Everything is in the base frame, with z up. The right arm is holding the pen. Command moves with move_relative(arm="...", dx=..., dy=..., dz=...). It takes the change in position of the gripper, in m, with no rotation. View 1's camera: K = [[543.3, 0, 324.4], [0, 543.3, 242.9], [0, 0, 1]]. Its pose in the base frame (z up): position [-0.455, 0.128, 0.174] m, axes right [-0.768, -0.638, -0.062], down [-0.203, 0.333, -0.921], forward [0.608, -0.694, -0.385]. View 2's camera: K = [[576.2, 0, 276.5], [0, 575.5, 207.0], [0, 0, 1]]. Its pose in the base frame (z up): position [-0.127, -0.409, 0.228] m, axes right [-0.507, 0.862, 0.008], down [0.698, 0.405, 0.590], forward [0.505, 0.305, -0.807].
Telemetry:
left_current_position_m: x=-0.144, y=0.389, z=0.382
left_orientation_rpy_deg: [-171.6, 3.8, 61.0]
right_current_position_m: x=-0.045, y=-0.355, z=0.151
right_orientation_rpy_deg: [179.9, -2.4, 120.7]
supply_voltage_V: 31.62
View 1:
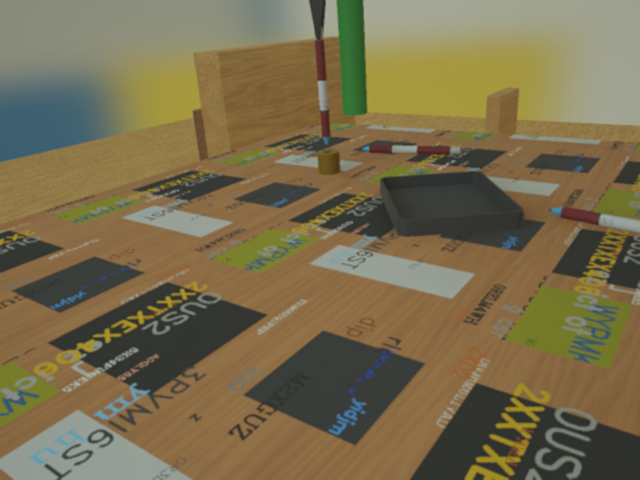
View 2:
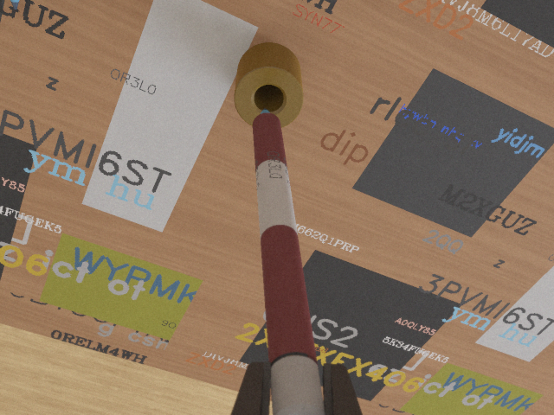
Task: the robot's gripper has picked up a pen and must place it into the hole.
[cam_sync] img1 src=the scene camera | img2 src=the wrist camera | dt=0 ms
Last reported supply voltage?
31.62 V
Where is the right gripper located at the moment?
x=-0.045, y=-0.355, z=0.151
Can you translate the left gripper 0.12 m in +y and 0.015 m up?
move_relative(arm="left", dx=0.000, dy=0.120, dz=0.015)
